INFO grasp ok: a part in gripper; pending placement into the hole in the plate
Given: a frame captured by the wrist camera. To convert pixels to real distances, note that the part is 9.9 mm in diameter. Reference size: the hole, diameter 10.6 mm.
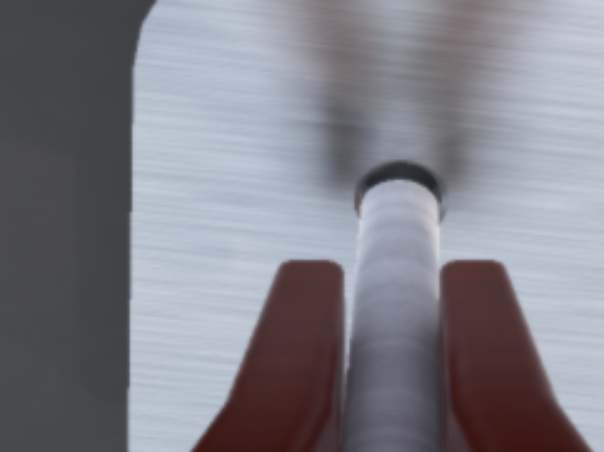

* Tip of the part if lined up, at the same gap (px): [401, 210]
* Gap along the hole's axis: 2.1 mm
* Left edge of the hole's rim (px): [360, 200]
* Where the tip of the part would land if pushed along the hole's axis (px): [399, 200]
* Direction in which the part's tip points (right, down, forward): [0.03, -0.54, 0.84]

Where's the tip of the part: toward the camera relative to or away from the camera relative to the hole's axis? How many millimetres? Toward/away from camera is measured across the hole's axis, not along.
0.1 mm toward
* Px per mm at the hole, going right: 7.7

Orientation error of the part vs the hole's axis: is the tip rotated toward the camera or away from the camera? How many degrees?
9.1° toward
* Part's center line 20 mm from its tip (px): [395, 333]
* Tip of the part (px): [399, 209]
